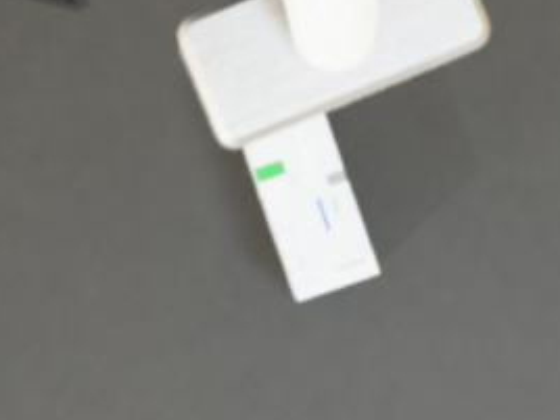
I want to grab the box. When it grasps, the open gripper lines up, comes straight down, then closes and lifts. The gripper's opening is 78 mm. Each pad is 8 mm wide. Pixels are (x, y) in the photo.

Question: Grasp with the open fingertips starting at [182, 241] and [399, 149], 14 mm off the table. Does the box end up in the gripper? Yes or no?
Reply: Yes
